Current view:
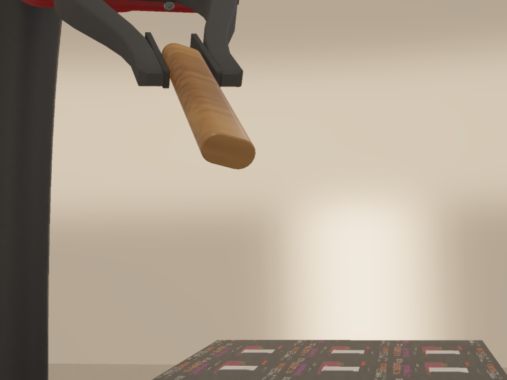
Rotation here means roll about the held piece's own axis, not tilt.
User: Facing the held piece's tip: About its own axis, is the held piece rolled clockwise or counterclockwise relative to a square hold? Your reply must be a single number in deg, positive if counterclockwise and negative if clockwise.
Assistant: -16
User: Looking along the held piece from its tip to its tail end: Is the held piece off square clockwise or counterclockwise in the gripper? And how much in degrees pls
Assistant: clockwise, 16°
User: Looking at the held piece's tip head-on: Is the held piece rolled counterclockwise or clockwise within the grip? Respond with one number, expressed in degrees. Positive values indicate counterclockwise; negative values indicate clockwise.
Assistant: -16
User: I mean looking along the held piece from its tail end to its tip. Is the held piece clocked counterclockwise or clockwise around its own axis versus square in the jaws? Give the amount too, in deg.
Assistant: counterclockwise, 16°
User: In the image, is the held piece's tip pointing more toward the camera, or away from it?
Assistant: toward
